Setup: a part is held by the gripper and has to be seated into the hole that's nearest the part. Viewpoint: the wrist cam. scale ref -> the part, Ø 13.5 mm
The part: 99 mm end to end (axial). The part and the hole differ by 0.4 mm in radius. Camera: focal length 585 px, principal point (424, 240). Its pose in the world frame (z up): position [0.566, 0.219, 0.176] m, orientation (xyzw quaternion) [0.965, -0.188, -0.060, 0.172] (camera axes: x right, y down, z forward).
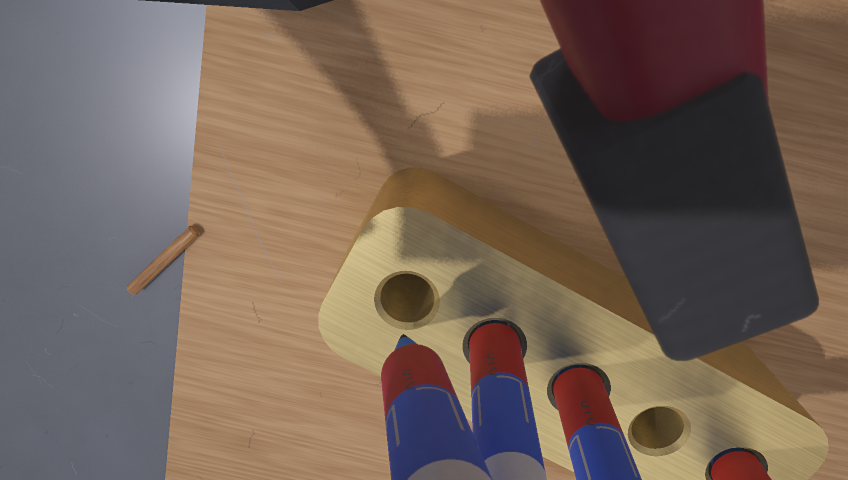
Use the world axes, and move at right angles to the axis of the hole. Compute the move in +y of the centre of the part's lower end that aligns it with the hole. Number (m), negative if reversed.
0.0070

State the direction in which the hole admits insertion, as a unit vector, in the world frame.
[0.00, 0.00, -1.00]

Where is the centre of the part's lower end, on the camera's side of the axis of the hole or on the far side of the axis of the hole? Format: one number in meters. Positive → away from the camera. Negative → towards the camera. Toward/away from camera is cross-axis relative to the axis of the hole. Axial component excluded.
0.0078

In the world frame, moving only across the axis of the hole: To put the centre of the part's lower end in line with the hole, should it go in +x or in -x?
+x

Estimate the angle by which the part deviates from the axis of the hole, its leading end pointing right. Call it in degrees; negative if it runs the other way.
-7

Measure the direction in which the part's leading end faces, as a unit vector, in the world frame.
[-0.24, -0.16, -0.96]

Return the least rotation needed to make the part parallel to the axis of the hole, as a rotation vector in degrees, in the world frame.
[9, -14, 0]

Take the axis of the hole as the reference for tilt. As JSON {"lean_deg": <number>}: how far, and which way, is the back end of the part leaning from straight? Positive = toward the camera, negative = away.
{"lean_deg": 15}

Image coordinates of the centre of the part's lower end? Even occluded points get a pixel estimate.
(403, 336)

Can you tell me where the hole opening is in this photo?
(406, 300)

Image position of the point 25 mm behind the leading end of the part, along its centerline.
(411, 370)

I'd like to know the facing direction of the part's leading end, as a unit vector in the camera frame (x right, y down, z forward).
[-0.11, -0.12, 0.99]

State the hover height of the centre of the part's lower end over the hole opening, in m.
0.0048

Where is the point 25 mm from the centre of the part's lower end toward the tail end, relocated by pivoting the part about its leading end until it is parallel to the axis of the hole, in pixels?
(393, 395)

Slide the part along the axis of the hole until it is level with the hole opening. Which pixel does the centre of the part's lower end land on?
(404, 327)
